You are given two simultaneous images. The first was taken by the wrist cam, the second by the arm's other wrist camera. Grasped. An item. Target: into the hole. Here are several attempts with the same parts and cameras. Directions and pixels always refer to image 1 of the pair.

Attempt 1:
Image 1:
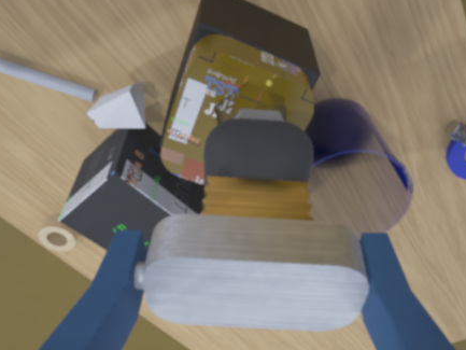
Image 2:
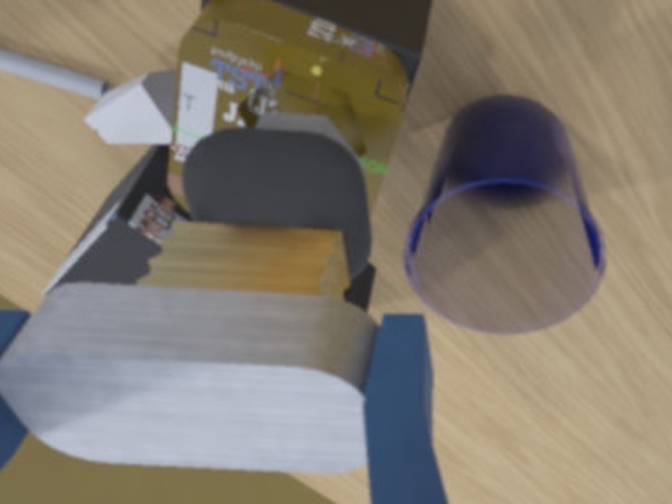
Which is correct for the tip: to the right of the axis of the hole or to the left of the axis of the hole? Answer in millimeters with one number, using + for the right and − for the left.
2
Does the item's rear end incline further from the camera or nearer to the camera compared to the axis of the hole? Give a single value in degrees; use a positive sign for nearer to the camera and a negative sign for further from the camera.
0
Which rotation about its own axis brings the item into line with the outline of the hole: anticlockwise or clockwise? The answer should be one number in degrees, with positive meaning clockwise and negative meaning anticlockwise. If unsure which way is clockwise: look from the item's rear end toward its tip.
20
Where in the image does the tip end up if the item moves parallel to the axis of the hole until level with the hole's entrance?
[256, 123]

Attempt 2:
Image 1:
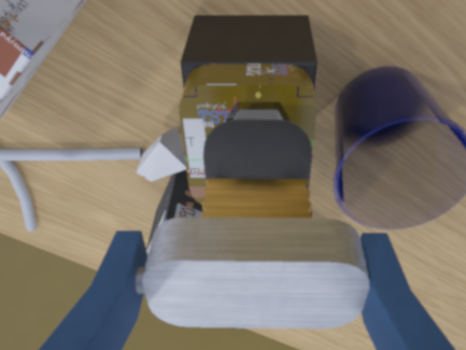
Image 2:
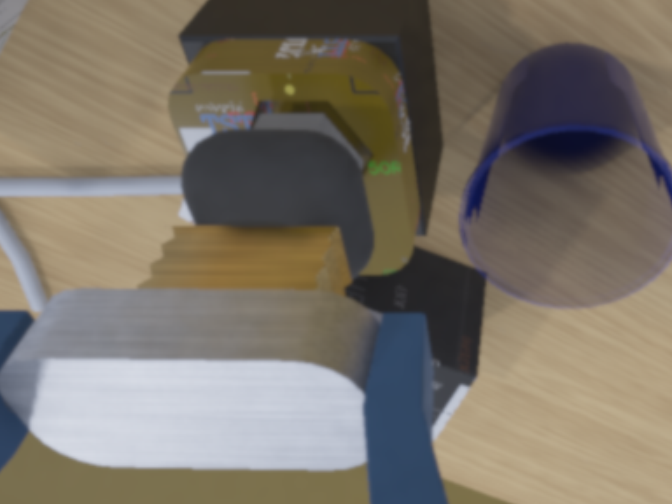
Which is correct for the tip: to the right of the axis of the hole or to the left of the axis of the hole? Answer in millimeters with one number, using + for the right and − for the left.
0
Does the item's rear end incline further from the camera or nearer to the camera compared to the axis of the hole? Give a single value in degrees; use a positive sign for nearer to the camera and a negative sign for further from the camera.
0
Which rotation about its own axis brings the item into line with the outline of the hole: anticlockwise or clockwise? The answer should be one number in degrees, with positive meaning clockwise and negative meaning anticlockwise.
0
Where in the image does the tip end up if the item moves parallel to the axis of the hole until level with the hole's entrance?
[258, 135]

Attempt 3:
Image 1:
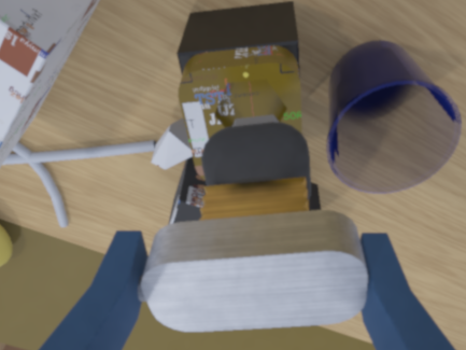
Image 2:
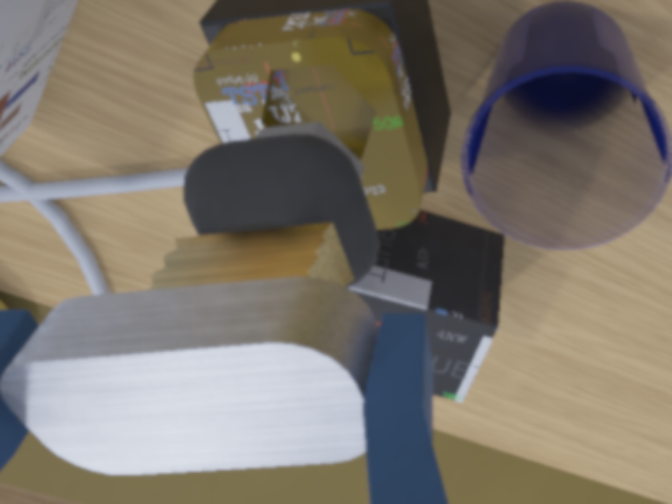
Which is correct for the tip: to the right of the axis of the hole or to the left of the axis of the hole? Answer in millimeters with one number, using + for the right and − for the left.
4
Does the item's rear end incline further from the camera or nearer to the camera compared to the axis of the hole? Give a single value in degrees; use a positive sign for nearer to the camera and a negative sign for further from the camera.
3
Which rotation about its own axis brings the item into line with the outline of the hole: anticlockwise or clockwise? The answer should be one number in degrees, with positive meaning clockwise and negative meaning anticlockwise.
1
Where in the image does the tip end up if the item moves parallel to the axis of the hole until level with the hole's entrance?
[259, 110]

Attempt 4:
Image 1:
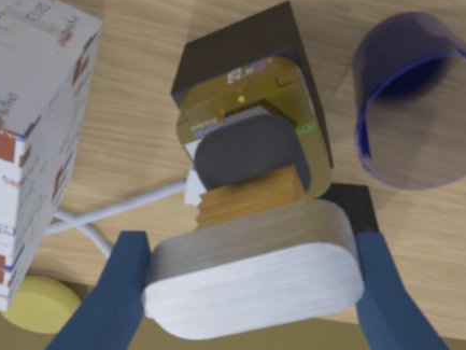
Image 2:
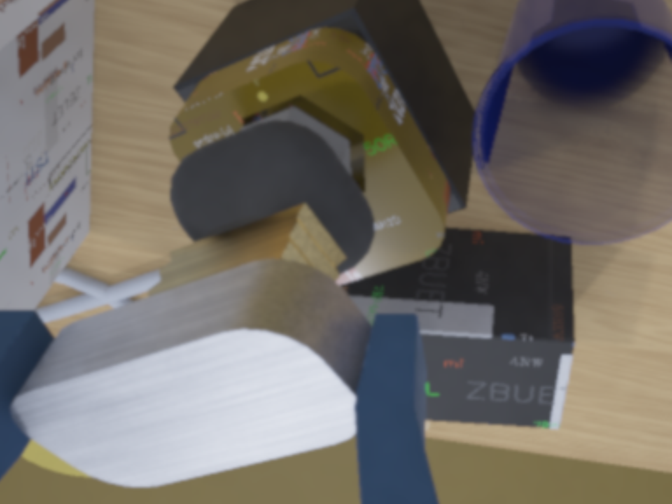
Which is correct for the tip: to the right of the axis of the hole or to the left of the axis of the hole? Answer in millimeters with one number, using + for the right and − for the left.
-1
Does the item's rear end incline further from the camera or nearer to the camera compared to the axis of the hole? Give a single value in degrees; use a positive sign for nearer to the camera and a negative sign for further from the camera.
0
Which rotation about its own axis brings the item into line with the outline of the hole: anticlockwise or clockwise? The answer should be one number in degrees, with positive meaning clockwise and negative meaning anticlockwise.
0
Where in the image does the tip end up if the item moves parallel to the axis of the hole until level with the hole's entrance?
[254, 136]
